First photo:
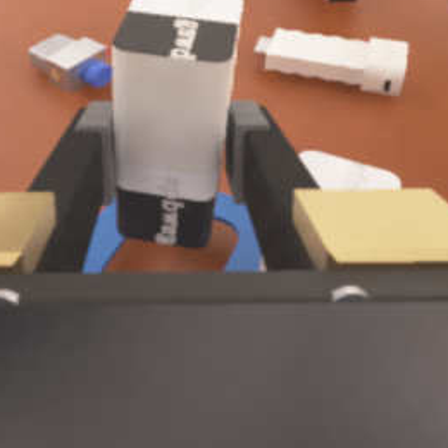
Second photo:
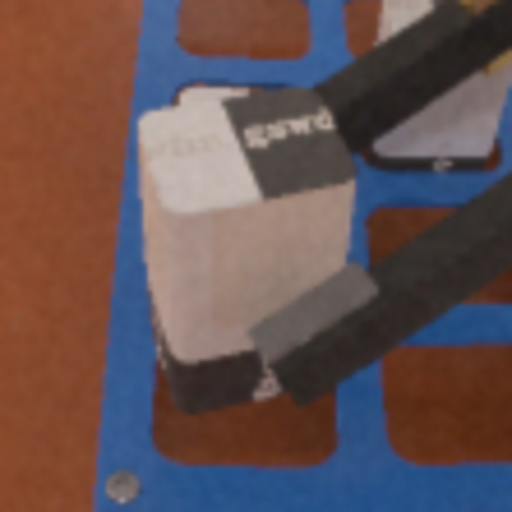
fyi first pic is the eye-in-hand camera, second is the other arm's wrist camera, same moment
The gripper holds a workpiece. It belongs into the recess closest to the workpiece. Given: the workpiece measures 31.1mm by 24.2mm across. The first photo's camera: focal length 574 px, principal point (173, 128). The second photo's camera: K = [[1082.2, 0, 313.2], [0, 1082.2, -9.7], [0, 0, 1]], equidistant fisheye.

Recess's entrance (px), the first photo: (171, 254)
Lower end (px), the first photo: (171, 200)
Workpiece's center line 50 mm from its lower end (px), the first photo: (180, 39)
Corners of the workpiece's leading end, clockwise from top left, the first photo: (139, 157), (221, 169), (208, 252), (113, 236)
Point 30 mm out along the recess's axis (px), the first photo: (169, 179)
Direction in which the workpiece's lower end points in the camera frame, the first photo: [-0.04, 0.78, 0.62]
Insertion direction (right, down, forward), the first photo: [0.02, 0.78, 0.62]
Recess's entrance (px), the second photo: (245, 400)
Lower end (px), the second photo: (240, 351)
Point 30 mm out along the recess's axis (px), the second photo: (251, 320)
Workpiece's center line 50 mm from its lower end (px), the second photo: (244, 168)
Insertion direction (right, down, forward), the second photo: [-0.09, 0.79, 0.61]
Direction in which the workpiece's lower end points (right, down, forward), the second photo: [-0.06, 0.82, 0.57]
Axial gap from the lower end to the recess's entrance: 20 mm
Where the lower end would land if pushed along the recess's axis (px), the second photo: (236, 403)
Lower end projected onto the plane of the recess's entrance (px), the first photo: (172, 248)
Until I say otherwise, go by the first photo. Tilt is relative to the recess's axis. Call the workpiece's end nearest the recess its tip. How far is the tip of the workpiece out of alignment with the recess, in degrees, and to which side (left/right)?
3.4 degrees, left
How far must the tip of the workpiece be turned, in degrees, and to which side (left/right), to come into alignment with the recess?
3.4 degrees, right
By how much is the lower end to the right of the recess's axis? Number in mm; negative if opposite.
0
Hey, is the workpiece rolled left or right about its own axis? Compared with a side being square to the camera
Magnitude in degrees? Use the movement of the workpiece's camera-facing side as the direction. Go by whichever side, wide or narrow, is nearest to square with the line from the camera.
Left, 7.5 degrees
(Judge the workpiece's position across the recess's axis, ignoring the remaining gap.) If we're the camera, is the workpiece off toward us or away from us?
away from us
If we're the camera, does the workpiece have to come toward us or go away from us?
toward us
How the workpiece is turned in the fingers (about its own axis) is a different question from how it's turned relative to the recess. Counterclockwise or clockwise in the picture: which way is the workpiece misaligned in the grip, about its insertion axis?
clockwise
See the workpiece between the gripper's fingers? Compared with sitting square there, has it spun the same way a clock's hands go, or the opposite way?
It has spun the same way as a clock's hands, by 10.2°.
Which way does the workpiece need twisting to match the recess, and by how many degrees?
Clockwise, 16.5°
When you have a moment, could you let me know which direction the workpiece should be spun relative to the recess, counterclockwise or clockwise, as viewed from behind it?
Clockwise
